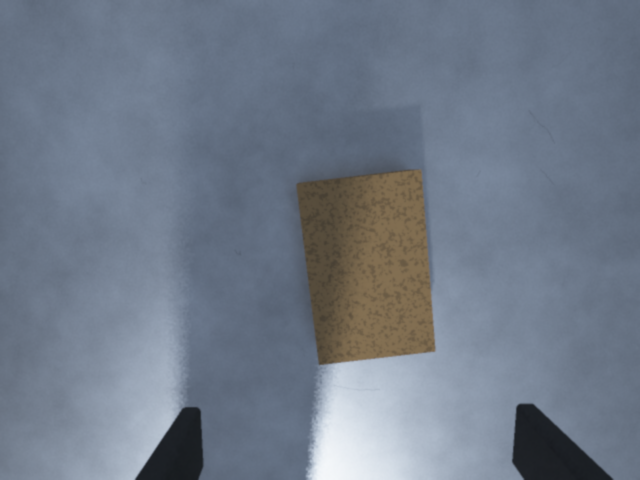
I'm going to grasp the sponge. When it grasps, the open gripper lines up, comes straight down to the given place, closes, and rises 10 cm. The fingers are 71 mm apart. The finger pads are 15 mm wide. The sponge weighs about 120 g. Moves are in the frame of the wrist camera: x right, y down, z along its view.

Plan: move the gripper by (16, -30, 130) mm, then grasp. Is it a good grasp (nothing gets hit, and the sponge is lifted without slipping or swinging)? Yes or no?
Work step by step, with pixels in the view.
Open fingertips: (299, 267) and (432, 267)
Their height above the table: 15 mm
Way in: clear.
The fingers overlap it by 12 mm from their tips.
Width at the pads: 63 mm
Once gripped, the pads press on it about 5° from head-on.
Weight: about 120 g
Center of mass: (365, 265), 1 mm horizontally from the middle of where it's gripped
The pads can hold that.
Answer: Yes
